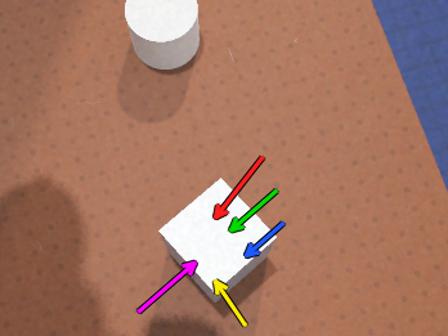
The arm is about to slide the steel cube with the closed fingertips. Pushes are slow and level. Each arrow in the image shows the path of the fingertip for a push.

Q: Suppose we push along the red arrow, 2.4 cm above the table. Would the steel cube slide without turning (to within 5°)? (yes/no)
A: no
